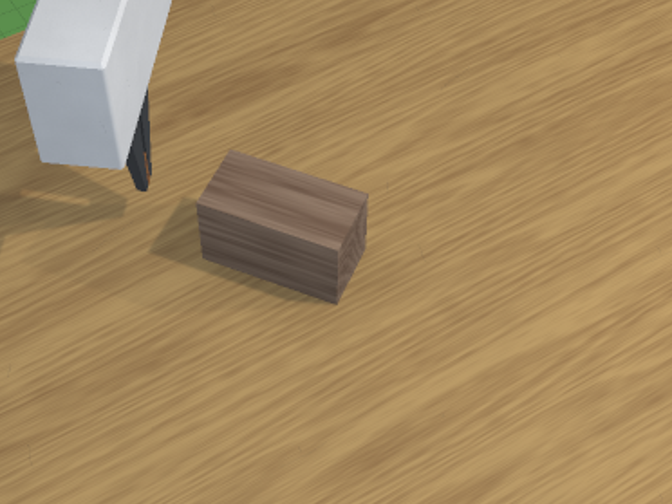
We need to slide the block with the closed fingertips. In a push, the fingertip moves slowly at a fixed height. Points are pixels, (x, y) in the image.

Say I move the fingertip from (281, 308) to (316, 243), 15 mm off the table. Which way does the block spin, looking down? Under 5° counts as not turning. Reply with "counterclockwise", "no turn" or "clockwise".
counterclockwise
